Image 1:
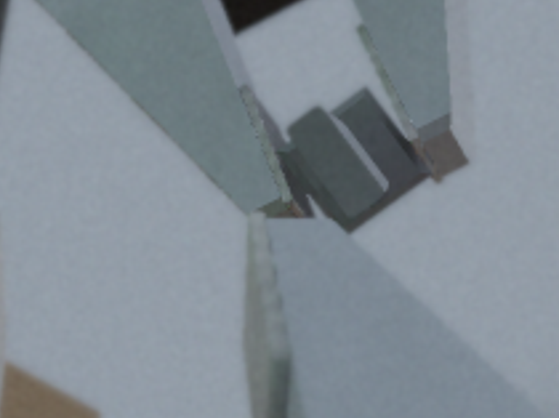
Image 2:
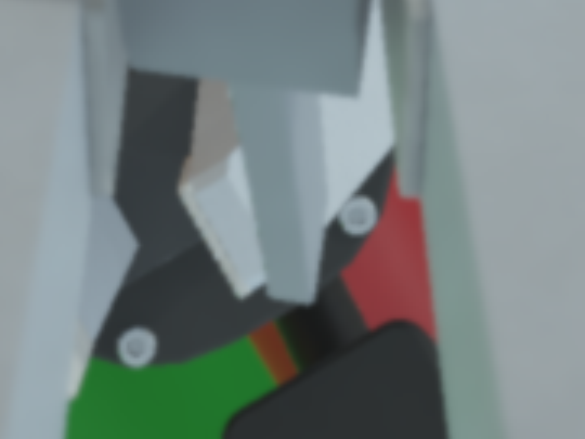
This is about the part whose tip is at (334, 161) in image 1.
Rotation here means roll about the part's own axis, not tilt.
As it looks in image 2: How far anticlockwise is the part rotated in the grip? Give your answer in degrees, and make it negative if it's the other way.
-10
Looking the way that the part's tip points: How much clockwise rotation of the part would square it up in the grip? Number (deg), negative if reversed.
-10
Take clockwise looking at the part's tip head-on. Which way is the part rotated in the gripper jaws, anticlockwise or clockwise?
Anticlockwise
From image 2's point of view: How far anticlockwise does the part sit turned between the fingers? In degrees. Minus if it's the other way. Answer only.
-10
